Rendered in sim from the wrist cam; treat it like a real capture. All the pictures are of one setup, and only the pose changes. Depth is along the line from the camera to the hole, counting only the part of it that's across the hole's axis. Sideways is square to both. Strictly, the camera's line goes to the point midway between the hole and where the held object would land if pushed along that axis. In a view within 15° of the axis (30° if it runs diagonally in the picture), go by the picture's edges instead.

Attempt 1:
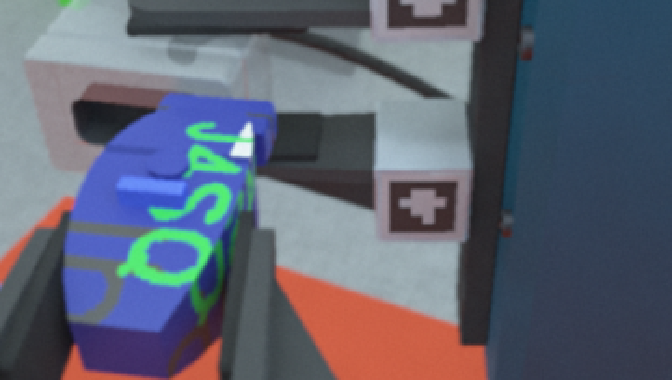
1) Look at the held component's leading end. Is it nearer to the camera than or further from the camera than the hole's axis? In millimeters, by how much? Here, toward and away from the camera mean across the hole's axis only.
nearer, 14 mm
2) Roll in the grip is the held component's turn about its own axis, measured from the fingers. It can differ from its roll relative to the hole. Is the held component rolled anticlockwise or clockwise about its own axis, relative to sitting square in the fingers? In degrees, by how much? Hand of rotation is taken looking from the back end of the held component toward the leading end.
anticlockwise, 1 degree
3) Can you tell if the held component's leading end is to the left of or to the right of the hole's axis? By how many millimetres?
right, 11 mm
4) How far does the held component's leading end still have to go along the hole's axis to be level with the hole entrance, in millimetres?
1 mm

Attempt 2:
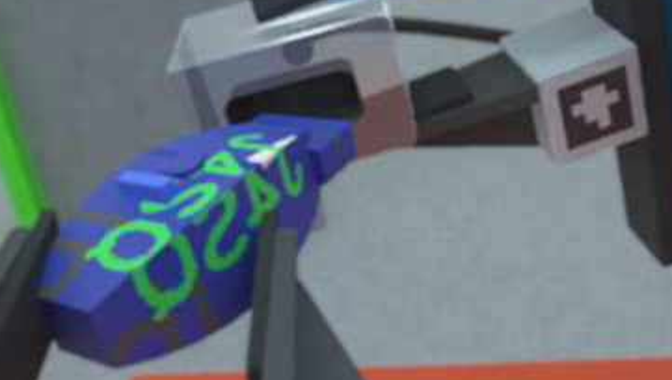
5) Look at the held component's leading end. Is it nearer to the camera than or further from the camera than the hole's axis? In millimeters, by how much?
further, 1 mm
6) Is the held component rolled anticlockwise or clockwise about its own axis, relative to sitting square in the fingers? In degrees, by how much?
anticlockwise, 16 degrees
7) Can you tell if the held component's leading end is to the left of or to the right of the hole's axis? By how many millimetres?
right, 2 mm
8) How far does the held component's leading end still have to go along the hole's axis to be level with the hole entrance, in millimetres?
5 mm

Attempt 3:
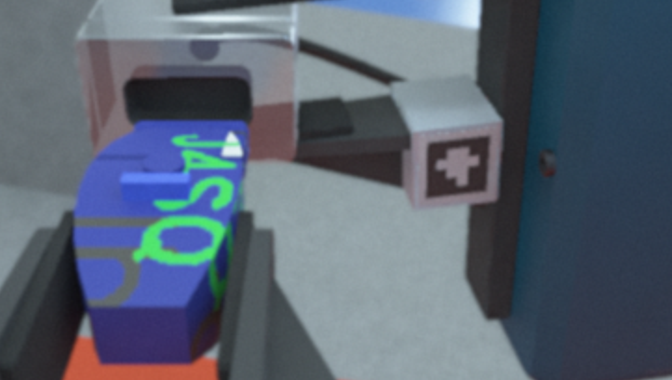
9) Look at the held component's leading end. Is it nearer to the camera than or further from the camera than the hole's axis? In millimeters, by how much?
further, 2 mm
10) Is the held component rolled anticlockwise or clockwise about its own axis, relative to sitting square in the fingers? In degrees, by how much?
0 degrees
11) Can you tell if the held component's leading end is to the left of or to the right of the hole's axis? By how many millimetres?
right, 2 mm
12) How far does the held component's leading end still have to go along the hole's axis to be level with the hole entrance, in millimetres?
8 mm

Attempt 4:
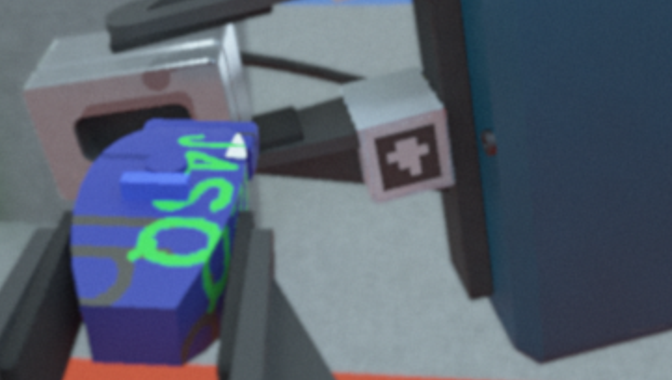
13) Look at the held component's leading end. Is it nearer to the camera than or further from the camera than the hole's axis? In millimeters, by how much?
nearer, 11 mm
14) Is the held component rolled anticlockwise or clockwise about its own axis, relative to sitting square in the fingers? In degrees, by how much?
0 degrees
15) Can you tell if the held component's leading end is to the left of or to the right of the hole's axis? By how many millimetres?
right, 11 mm
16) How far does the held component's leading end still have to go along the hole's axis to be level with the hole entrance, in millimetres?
14 mm

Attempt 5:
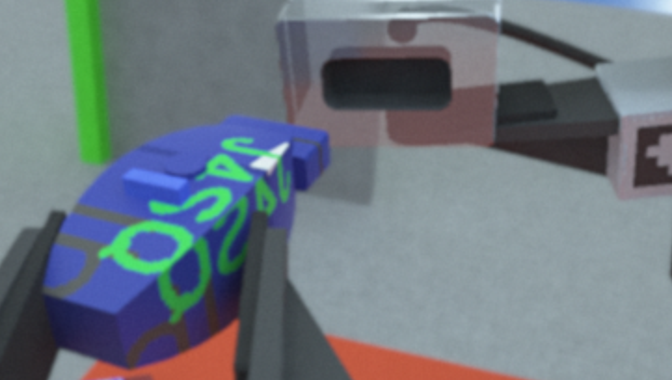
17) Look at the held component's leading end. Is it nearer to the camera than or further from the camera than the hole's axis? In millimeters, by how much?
further, 9 mm
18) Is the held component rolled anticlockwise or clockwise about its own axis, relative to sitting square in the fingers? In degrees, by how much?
anticlockwise, 4 degrees
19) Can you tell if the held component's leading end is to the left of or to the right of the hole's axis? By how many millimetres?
left, 13 mm
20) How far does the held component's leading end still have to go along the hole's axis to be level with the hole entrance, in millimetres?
13 mm

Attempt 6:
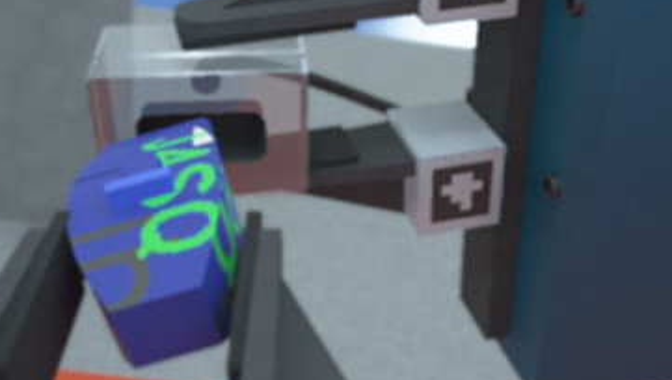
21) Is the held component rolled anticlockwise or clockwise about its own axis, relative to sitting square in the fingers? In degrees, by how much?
anticlockwise, 13 degrees
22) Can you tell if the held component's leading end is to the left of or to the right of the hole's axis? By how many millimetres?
left, 6 mm
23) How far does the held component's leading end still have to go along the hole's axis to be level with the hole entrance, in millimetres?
3 mm

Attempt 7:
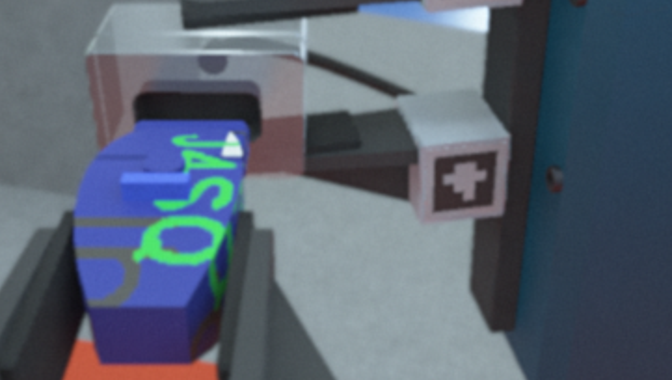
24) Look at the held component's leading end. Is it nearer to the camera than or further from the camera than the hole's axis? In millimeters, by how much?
0 mm
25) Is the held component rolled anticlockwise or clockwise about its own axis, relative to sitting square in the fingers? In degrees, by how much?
0 degrees
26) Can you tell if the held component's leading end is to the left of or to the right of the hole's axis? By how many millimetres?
0 mm
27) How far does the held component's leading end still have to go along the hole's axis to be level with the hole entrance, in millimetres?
7 mm

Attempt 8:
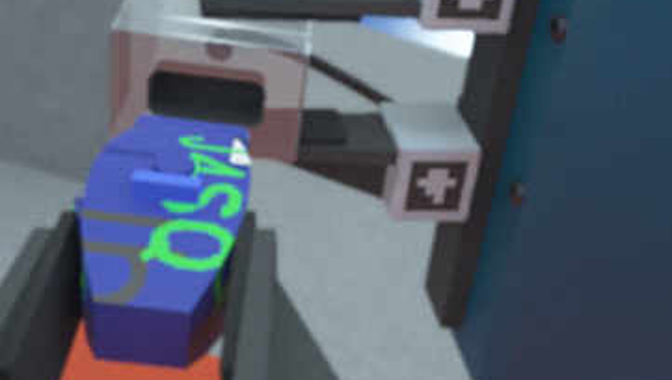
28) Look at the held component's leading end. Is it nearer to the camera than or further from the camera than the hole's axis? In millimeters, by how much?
nearer, 3 mm
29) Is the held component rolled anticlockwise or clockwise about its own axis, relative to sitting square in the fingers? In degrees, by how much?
clockwise, 8 degrees
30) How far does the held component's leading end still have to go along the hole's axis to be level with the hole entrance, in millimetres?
21 mm
